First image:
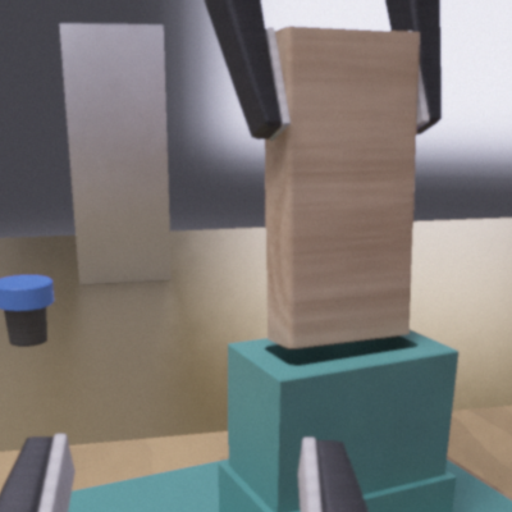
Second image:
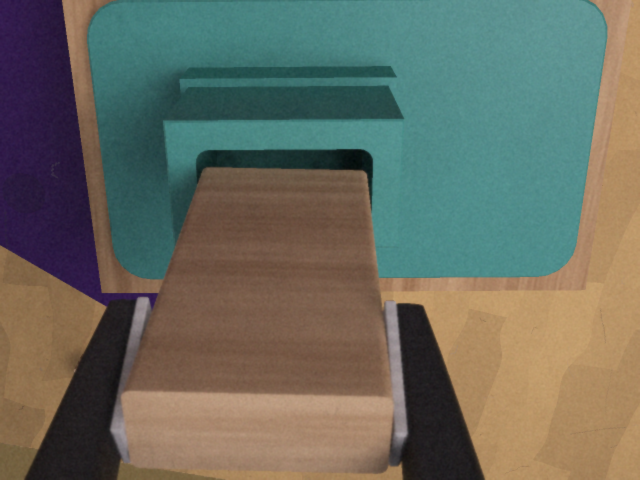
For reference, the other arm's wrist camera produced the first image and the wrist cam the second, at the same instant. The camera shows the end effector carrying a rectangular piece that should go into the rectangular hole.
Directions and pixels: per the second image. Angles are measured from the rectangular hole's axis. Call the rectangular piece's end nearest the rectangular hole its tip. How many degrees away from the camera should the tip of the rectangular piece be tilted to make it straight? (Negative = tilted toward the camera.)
6°
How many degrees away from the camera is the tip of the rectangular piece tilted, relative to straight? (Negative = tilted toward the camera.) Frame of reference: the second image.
-6°
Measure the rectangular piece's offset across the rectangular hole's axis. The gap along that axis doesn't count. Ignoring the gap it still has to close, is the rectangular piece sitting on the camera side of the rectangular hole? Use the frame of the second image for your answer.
No
